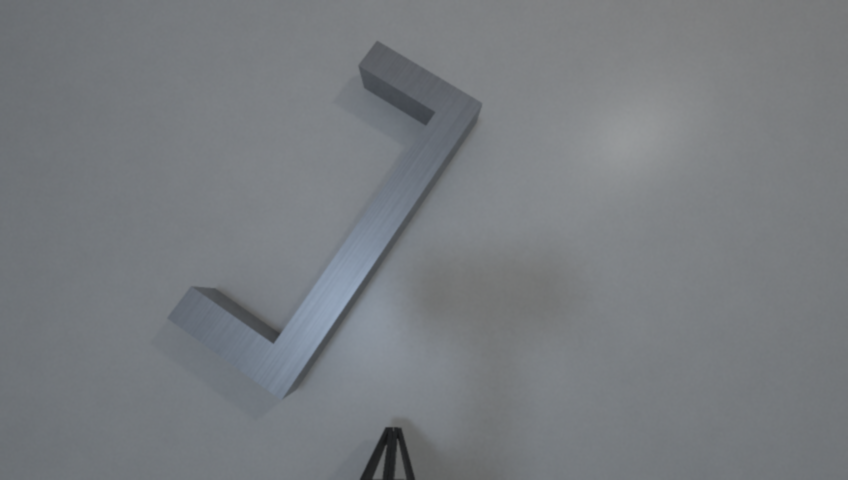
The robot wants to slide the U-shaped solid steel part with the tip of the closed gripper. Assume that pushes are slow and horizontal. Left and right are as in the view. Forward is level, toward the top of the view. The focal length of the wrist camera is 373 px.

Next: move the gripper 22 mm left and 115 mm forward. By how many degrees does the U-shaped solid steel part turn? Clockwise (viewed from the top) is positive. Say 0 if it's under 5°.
0

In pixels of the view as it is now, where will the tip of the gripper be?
(346, 150)

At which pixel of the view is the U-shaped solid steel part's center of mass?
(357, 222)
